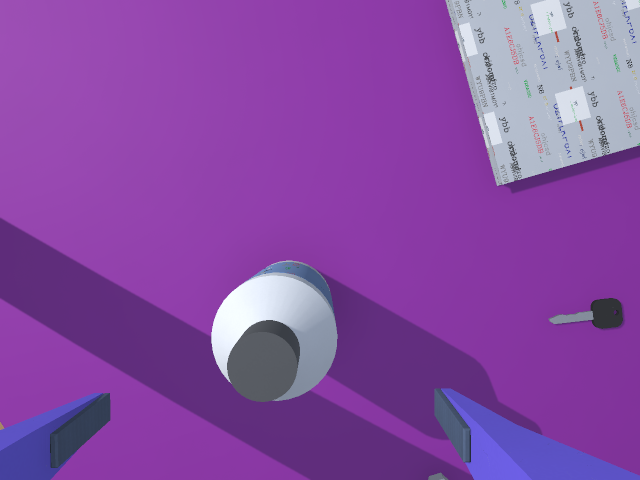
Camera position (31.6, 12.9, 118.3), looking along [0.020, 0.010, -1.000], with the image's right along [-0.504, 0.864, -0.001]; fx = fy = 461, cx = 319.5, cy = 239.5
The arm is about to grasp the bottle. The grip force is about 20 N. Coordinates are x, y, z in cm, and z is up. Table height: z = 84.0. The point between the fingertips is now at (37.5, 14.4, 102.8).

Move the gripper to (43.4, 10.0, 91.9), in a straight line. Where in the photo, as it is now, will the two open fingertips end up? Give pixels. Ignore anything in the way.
(80, 383) and (269, 380)

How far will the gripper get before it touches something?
About 8.3 cm
